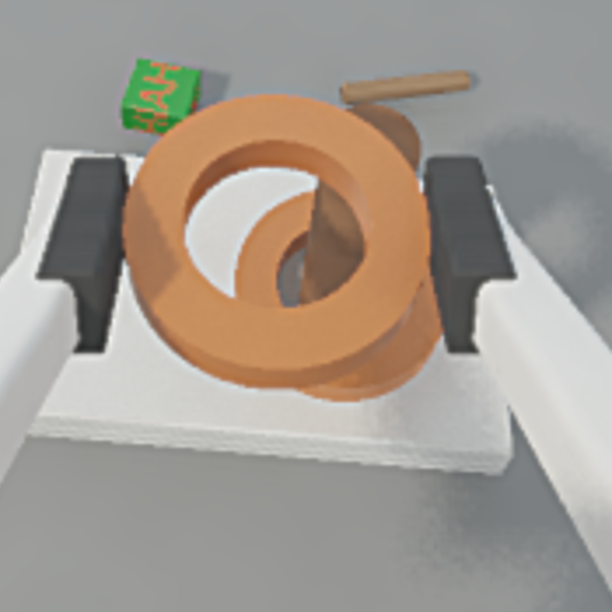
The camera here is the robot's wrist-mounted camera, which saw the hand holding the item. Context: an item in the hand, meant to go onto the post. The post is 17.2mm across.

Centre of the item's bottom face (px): (274, 245)
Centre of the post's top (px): (372, 144)
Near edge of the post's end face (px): (366, 186)
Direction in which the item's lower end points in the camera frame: [-0.05, 0.64, 0.77]
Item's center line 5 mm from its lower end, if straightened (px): (276, 229)
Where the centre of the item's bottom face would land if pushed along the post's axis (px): (272, 266)

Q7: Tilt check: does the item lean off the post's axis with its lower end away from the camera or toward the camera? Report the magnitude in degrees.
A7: 0°

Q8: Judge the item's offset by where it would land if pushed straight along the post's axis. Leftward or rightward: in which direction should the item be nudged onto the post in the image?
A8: Rightward

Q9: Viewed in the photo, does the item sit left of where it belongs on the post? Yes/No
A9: Yes

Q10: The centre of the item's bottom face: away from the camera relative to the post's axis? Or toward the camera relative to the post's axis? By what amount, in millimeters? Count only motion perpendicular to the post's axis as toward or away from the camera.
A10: Toward, 26.1 mm
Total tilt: 0°
